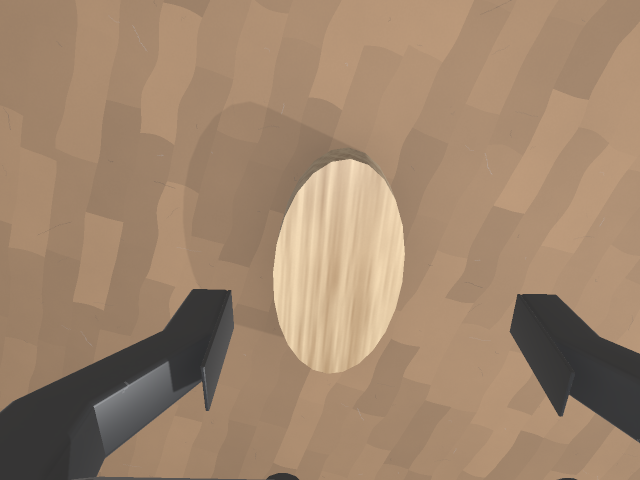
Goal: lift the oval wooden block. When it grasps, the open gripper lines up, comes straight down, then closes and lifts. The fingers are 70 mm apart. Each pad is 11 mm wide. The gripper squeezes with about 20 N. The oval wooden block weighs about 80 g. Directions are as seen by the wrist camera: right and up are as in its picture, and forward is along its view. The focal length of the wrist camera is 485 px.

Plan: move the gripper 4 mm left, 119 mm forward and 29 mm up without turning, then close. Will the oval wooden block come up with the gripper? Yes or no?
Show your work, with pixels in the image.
Open fingertips: (268, 217) and (409, 219)
Their height above the table: 14 mm
Way in: clear.
The fingers overlap it by 8 mm from their tips.
Width at the pads: 59 mm
Once gripped, the pads press on it about 10° from head-on.
Weight: about 80 g
Center of mass: (337, 267), 29 mm horizontally from the middle of where it's gripped
The pads can hold that.
Answer: Yes

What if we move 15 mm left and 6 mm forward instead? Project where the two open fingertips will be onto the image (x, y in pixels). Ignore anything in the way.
(181, 305) and (448, 309)

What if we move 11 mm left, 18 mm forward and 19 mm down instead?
(207, 366) and (451, 370)

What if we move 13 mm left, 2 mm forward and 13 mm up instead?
(184, 257) and (459, 261)

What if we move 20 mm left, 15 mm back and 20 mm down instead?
(131, 409) and (450, 414)

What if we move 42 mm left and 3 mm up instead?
(66, 298) and (345, 302)

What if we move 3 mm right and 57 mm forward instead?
(269, 286) and (460, 289)
